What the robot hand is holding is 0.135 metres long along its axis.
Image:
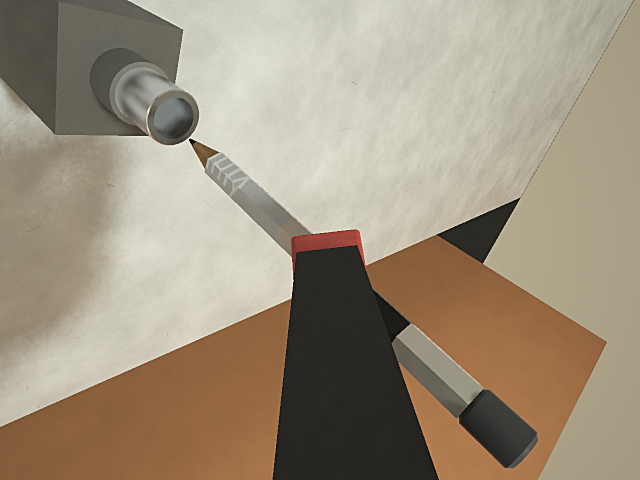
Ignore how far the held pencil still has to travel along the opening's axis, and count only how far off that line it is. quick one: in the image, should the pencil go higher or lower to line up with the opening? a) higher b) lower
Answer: a
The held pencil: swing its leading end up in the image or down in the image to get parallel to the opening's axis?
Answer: Down
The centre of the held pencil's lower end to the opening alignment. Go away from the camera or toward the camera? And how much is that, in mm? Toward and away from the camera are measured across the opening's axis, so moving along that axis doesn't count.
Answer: Toward, 2 mm
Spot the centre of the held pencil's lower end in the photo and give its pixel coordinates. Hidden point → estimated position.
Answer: [190, 139]
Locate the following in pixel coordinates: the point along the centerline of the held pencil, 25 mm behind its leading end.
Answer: [228, 176]
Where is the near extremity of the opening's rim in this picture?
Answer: [158, 106]
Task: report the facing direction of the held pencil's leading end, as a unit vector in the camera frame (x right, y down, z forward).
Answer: [-0.65, -0.59, 0.48]
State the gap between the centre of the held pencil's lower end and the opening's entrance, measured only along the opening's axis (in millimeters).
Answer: 11 mm
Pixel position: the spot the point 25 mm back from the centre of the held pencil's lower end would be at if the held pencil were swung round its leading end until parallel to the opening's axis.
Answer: [231, 171]
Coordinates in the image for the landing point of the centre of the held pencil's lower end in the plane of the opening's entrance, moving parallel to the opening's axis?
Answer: [173, 127]
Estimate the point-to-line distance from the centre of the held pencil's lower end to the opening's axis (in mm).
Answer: 3 mm
